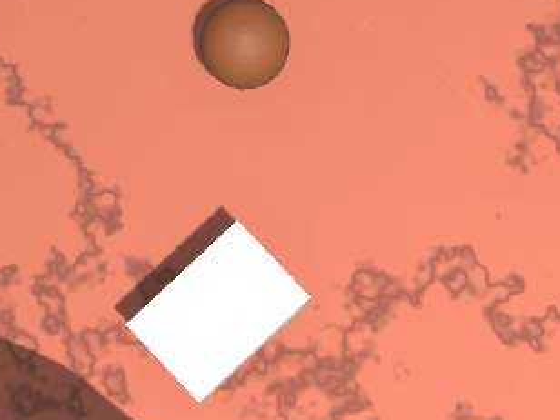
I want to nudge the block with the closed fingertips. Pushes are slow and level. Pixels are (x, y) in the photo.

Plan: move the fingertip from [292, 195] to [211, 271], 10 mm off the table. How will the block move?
It slides, and turns counterclockwise by about 25° (seen from above).
